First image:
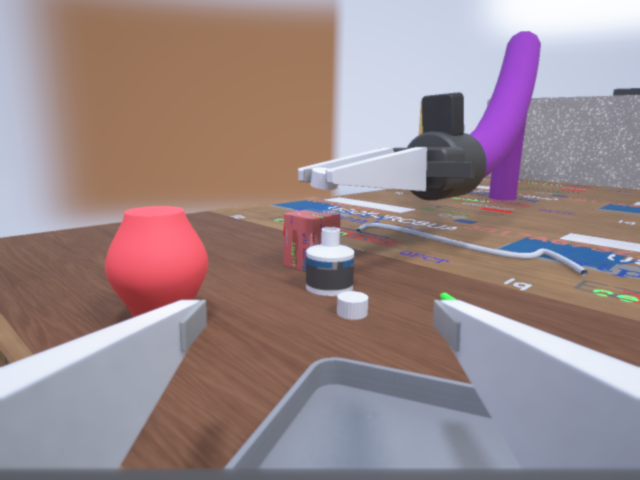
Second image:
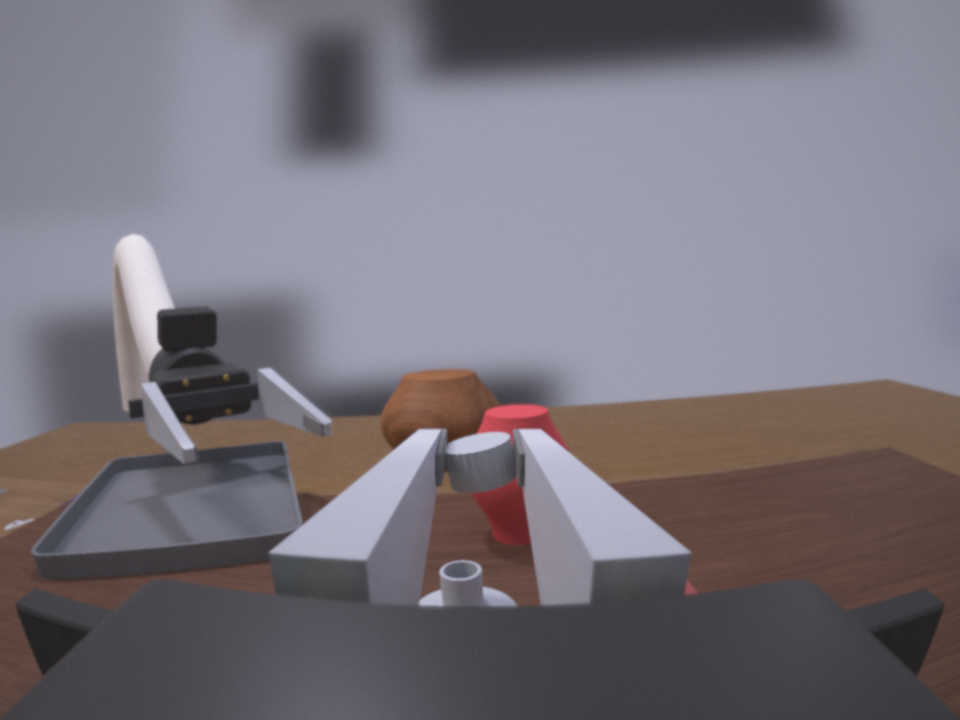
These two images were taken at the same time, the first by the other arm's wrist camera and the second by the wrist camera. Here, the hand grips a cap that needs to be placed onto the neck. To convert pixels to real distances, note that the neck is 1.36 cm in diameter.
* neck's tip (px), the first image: [330, 229]
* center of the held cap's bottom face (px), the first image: [324, 186]
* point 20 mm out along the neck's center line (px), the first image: [331, 202]
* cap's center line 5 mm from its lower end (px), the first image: [324, 179]
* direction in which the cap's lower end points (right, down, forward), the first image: [-0.12, 0.93, 0.34]
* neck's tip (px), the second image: [460, 570]
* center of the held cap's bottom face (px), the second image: [484, 479]
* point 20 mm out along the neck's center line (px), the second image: [456, 513]
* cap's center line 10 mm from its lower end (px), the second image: [477, 448]
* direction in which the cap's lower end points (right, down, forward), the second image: [0.20, 0.97, 0.10]
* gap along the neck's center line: 31 mm
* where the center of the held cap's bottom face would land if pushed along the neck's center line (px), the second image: [489, 570]
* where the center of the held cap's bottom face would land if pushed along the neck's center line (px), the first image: [323, 227]
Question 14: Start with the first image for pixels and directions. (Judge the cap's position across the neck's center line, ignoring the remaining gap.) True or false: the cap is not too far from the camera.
False
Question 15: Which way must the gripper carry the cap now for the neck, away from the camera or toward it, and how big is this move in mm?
Toward the camera, 7 mm.
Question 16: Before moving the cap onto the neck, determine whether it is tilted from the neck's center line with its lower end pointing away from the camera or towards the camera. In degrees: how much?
6.4 deg away
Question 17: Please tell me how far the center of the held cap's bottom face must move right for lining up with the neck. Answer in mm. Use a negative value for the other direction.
6
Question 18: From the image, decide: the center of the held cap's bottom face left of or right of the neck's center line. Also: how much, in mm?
6 mm left
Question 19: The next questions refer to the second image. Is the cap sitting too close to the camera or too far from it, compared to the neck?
Too close
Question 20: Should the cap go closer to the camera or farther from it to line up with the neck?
Farther
